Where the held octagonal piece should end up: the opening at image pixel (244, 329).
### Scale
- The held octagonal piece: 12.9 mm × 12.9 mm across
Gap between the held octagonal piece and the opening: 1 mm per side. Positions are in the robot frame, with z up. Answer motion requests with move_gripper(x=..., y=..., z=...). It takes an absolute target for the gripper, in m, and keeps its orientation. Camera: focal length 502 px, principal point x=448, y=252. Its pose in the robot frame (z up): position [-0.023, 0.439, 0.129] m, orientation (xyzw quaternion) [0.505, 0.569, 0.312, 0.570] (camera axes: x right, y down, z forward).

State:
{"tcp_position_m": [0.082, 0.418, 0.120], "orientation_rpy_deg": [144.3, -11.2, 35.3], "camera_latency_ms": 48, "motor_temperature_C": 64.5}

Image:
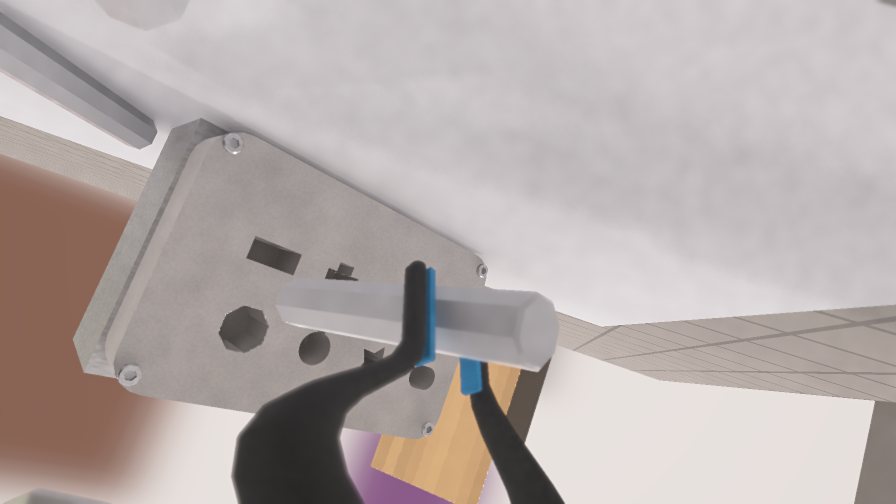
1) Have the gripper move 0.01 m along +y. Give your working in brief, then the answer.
Now at [0.082, 0.418, 0.120]
Move by [0.000, 0.010, 0.000]
x: 0.082 + 0.000 = 0.082
y: 0.418 + 0.010 = 0.428
z: 0.120 + 0.000 = 0.120
So: move_gripper(x=0.082, y=0.428, z=0.120)
